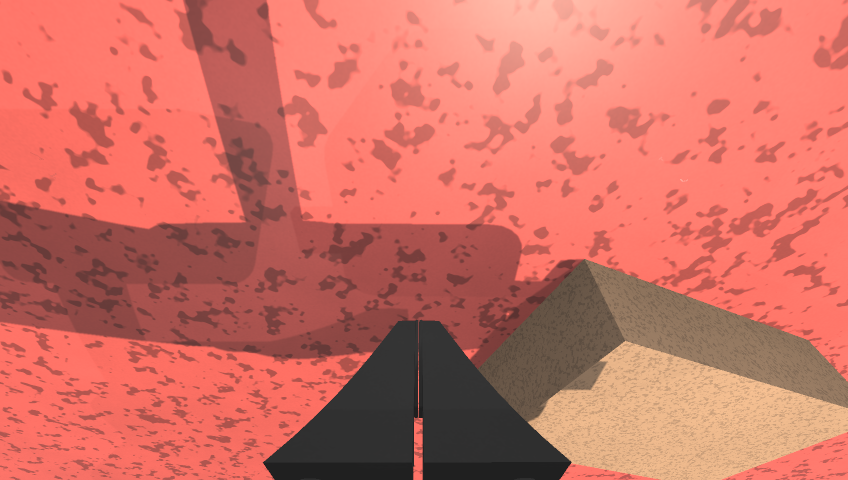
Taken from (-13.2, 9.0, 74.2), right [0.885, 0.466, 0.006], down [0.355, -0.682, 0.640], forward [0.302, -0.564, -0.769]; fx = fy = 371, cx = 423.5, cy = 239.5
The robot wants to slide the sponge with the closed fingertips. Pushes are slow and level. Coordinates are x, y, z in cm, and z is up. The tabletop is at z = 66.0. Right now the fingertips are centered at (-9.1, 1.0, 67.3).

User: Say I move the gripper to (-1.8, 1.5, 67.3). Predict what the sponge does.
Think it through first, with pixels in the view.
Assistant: The push goes from (418, 325) to (613, 378).
In the view, it goes mostly right.
The center of mass is at (652, 391).
The push's line passes through the center of mass.
Pushing right, through the center of mass, slides it with almost no turn.
Answer: It slides along with almost no turn.

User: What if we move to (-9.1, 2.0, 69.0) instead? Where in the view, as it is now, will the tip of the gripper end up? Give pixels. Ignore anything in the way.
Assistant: (437, 356)

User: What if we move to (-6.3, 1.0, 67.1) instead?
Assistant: (496, 343)

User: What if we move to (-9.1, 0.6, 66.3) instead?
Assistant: (415, 304)
